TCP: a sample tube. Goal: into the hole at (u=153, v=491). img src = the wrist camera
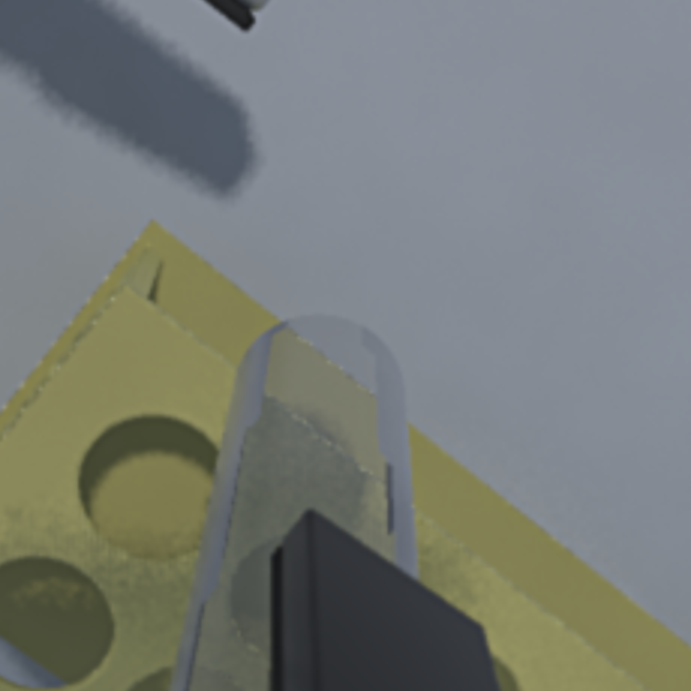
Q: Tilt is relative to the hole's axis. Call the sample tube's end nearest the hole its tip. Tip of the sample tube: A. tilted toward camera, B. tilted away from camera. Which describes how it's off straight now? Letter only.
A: A
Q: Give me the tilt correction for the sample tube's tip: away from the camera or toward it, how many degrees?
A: Away from the camera, 3°
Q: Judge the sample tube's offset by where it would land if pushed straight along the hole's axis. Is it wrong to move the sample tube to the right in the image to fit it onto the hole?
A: Yes
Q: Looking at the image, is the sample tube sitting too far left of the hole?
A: No
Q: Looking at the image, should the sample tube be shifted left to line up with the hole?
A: Yes
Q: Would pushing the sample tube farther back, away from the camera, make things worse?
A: No
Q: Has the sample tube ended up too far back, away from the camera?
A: No
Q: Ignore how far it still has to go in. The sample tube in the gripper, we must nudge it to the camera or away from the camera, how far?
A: Away from the camera, 28 mm.
